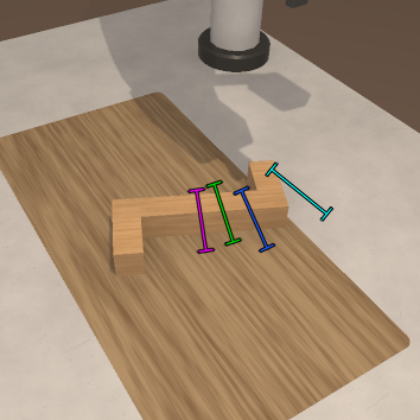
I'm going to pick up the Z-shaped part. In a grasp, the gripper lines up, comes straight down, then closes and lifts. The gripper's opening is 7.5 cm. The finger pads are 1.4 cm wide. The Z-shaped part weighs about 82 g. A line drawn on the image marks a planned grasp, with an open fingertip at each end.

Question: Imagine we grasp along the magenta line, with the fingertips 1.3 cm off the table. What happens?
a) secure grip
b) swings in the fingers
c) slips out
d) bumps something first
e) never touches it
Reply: a
